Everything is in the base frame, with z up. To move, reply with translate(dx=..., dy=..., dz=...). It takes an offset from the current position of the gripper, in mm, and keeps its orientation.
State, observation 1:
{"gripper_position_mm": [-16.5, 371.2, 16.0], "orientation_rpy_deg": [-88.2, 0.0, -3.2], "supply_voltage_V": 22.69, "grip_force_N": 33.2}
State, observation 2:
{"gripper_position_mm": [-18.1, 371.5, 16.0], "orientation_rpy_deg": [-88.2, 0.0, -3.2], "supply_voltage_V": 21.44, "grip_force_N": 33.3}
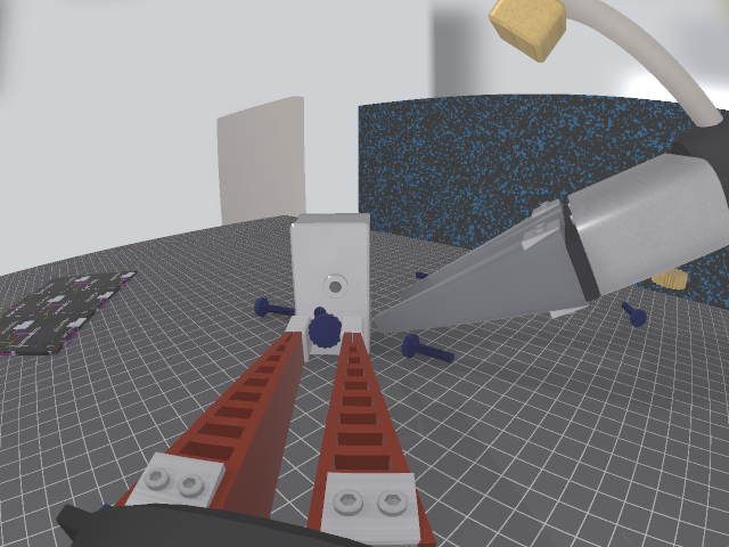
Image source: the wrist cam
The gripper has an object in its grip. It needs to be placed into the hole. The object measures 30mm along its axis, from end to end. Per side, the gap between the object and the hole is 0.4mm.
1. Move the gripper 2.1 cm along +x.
translate(dx=21.0, dy=0.0, dz=0.0)
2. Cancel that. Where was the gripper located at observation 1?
[-16.5, 371.2, 16.0]
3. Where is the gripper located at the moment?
[-18.1, 371.5, 16.0]
